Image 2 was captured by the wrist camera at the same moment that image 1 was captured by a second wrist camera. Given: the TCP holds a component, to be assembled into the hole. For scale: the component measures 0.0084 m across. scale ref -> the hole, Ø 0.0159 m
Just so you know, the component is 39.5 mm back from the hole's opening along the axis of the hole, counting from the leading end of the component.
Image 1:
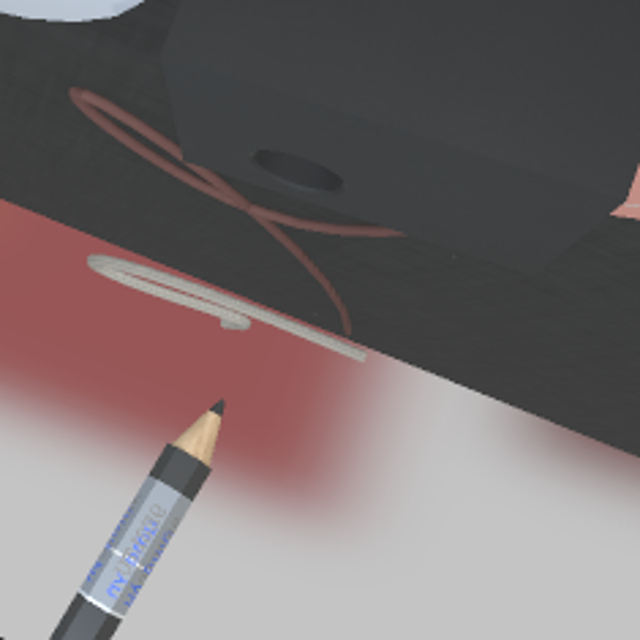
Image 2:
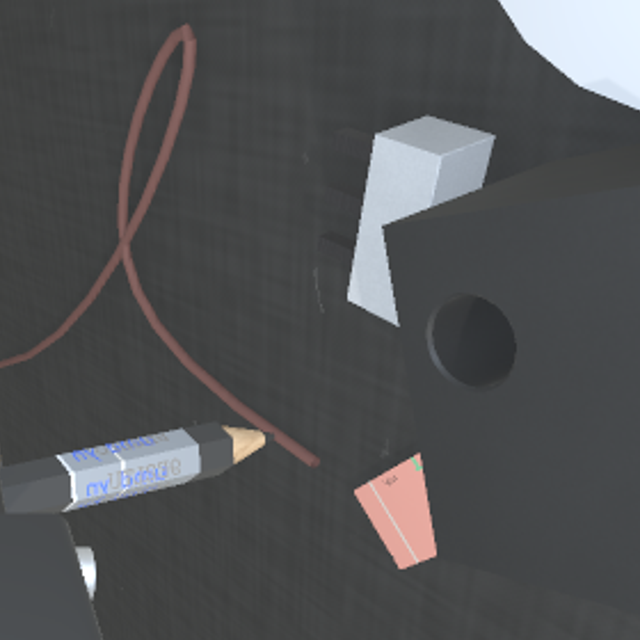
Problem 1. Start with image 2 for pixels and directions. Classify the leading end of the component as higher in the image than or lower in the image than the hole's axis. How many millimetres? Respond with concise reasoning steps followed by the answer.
Leading end at (273, 435), hole at (469, 343)
Gap along the axis ≈ 39.5 mm
Pushed straight in, it lands at (474, 351)
Its miss has a component of 9.4 px down in the image
Scale that way ≈ 6.06 px/mm
Offset = 9.4 / 6.06 = 1.6 mm
Answer: 1.6 mm lower
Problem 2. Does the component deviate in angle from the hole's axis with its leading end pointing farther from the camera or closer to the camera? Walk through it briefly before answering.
If it were straight, the component would be seen about 57° from end-on
It's seen about 50° from end-on
Its back end leans 57 - 50 = 7° closer to the camera, so its leading end points farther from the camera
Answer: Farther
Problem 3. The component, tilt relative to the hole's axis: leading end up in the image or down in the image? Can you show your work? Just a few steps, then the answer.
Leading end at (273, 435)
30 mm back along its center line: (108, 472)
If it were straight, that would be at (106, 505)
The difference has a component of 29.3 px up in the image
At about 6.7 px/mm, that's 29.3 / 6.7 = 4.4 mm
Its back end leans asin(4.4 / 30) = 8° that way, so its leading end points down in the image
Answer: Down
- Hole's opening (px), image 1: (297, 173)
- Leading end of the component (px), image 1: (223, 400)
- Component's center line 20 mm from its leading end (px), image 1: (159, 506)
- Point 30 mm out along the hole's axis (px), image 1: (235, 343)
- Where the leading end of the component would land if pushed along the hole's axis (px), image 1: (305, 174)
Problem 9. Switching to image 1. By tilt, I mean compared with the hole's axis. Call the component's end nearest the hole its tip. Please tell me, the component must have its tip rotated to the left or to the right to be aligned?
To the left.
